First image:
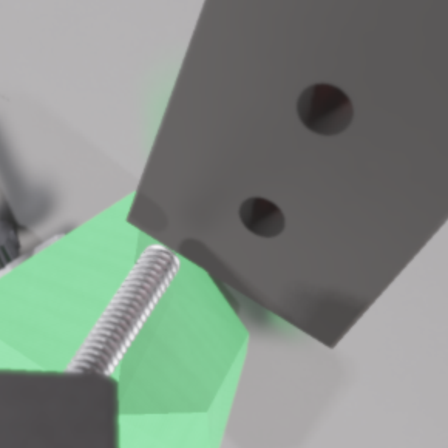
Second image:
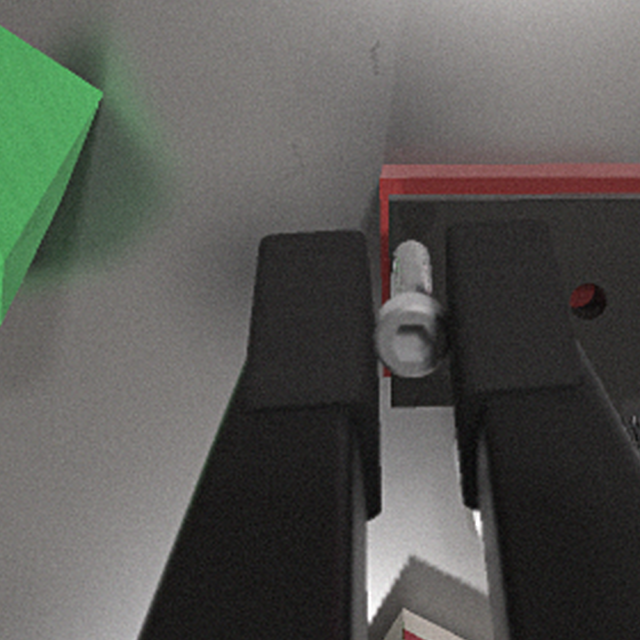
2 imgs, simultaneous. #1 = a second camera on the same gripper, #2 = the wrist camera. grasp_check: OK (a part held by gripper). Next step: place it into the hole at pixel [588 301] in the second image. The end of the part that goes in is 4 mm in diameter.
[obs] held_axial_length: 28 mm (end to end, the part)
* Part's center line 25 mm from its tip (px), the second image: (411, 329)
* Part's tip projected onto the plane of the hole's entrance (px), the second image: (411, 253)
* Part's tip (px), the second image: (411, 257)
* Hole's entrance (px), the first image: (324, 109)
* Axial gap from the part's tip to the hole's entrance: 3.2 mm
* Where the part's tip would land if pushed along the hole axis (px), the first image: (179, 238)
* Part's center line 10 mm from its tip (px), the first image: (114, 331)

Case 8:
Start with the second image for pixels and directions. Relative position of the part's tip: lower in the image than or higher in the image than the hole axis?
Higher

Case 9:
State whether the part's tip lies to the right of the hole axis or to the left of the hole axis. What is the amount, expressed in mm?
Left, 20.7 mm

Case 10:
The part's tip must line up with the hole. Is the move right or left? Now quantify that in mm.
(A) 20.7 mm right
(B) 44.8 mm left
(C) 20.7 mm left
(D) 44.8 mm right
A
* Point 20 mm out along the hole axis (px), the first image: (191, 279)

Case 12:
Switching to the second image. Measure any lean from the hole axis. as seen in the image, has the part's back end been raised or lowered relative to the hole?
it's been lowered.
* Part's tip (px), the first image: (162, 258)
